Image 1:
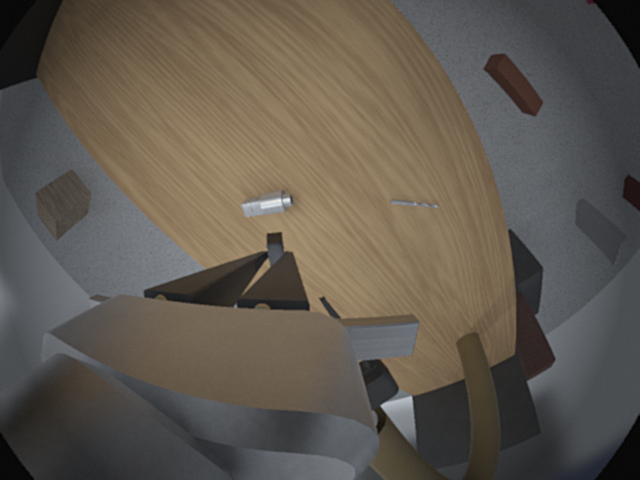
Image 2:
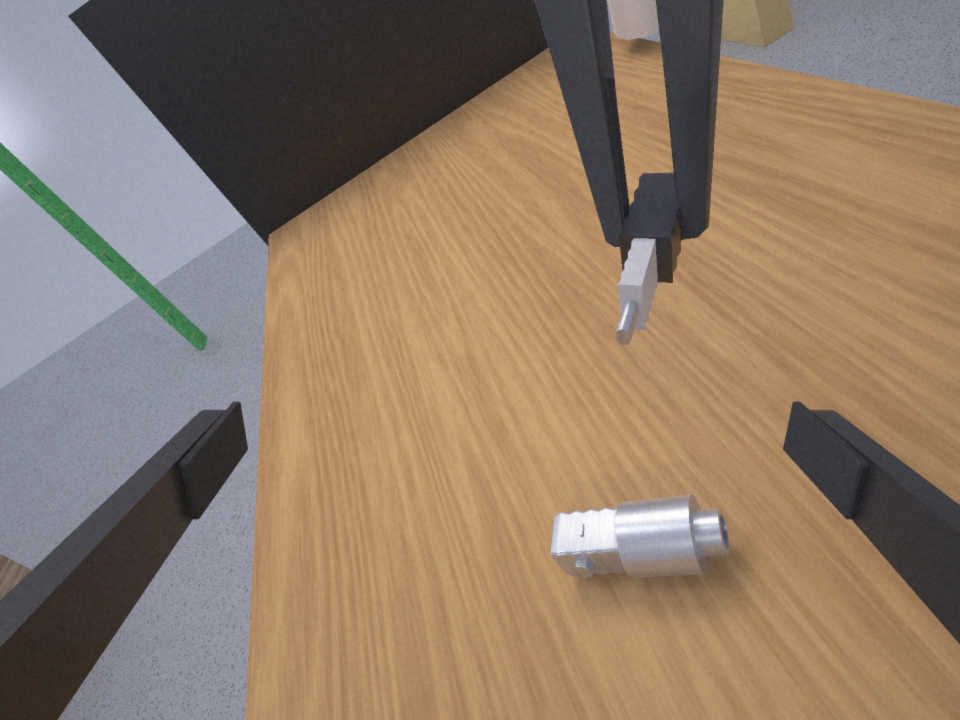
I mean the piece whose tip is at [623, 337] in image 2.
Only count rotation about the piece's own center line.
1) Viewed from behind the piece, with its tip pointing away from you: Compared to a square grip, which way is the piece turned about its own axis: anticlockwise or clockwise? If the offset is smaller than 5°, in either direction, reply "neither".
Anticlockwise
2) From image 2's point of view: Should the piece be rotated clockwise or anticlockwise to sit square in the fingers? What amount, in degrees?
Anticlockwise, 10°
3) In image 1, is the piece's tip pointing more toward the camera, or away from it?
Away
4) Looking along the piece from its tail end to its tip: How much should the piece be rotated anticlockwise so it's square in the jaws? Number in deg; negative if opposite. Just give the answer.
-10
